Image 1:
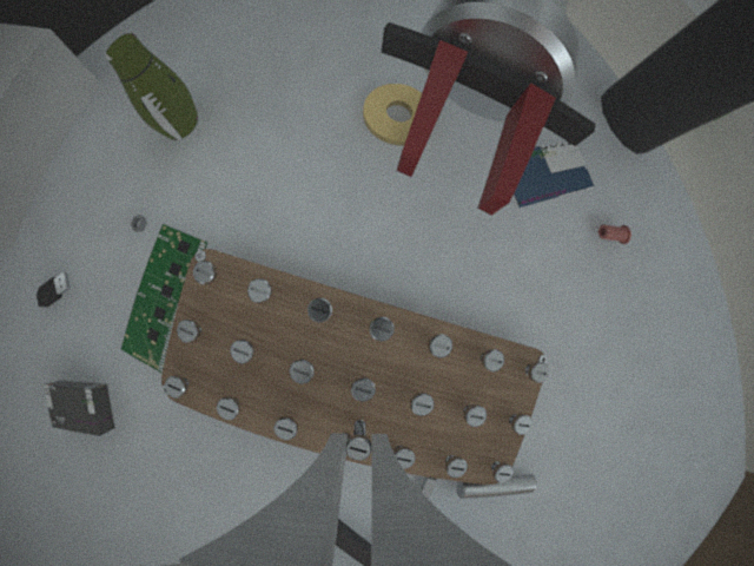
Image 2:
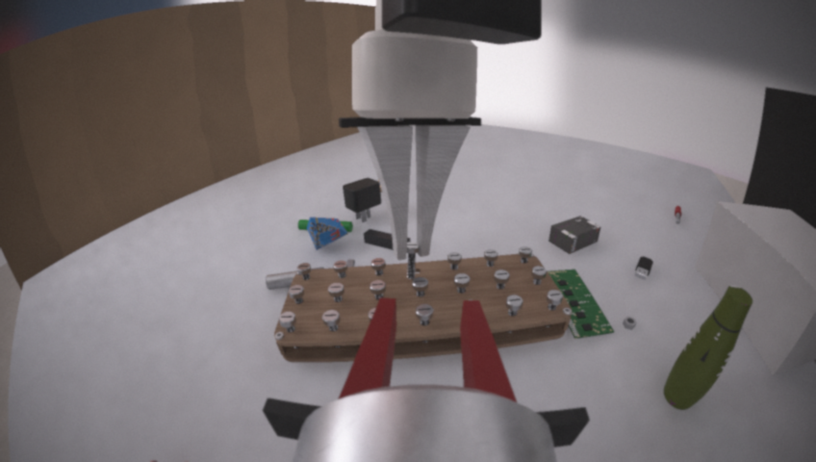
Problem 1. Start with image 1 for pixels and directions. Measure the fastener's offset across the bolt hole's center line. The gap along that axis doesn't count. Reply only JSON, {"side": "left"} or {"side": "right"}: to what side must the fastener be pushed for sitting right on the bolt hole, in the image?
{"side": "left"}
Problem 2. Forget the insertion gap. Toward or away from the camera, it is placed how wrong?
Too much toward the camera
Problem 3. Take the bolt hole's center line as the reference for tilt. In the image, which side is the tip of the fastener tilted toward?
Right
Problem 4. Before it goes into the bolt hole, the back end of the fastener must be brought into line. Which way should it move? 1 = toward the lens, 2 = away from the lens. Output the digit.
1
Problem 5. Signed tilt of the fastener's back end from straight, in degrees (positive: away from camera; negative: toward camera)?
+3°
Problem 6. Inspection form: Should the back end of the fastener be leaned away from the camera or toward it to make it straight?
The back end should be leaned 3° toward the camera.
